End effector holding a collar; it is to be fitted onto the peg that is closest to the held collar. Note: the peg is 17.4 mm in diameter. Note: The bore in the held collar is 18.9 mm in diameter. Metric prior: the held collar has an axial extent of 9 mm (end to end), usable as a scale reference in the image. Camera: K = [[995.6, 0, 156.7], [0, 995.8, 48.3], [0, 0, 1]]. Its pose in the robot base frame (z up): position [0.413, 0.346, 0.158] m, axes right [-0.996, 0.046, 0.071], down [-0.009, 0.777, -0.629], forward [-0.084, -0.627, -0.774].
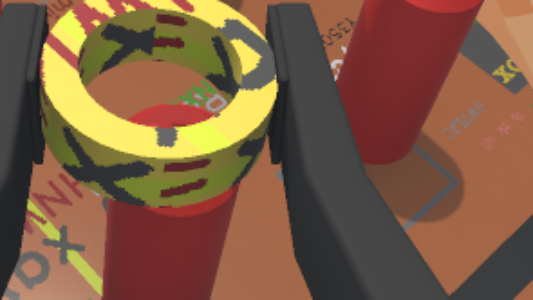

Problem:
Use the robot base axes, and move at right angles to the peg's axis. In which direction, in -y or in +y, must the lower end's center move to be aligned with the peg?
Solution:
-y
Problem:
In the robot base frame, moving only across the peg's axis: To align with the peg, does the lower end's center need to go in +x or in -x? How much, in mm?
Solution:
-x, 4 mm
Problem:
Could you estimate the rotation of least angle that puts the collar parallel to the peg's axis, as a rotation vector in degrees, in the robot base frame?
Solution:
[-6, 1, 0]
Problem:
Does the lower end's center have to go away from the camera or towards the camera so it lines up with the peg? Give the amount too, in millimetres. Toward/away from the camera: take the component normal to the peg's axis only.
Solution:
Away, 2 mm
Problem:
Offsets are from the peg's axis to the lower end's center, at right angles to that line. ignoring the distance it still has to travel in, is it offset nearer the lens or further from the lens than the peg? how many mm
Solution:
nearer the lens, 2 mm
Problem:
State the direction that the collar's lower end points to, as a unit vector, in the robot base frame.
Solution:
[0.01, 0.10, -0.99]
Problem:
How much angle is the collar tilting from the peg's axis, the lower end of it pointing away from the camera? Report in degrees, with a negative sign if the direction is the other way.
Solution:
-6
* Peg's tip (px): x=178, y=149
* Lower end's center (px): x=154, y=116
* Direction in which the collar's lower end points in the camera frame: [-0.08, 0.71, 0.70]
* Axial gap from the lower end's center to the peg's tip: 10 mm
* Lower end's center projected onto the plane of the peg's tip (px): x=149, y=159
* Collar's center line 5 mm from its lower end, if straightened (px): x=157, y=91
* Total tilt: 6 degrees
